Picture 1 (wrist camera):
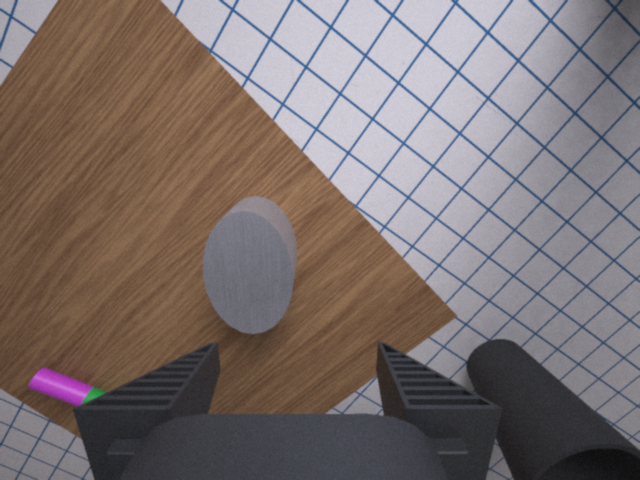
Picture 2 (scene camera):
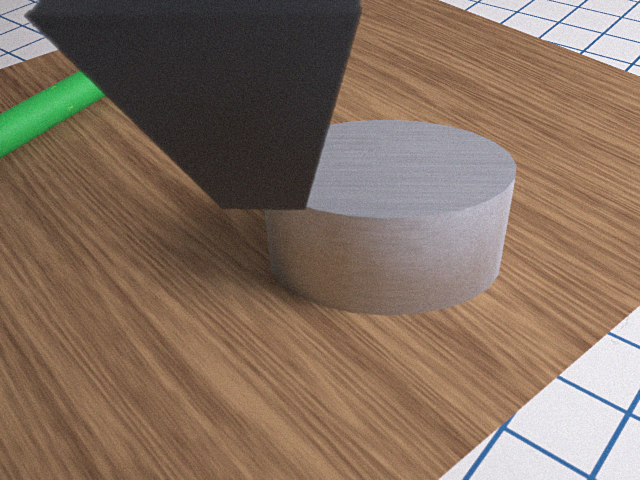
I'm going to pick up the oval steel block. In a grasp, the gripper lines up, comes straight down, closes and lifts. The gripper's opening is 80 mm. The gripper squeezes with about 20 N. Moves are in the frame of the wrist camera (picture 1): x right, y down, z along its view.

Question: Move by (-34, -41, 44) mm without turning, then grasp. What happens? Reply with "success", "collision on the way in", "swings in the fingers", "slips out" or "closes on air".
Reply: success
